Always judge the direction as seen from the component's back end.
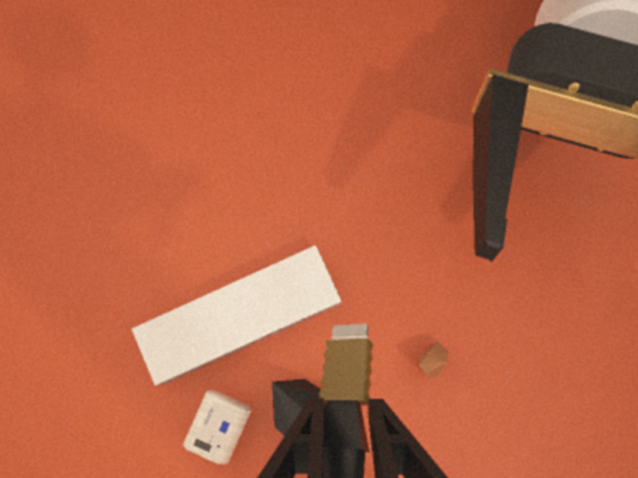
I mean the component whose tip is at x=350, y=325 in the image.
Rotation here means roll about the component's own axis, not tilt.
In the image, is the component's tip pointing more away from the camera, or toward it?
Away

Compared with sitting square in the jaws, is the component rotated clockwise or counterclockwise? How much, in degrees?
22° counterclockwise

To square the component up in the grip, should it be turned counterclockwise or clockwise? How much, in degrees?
22° clockwise
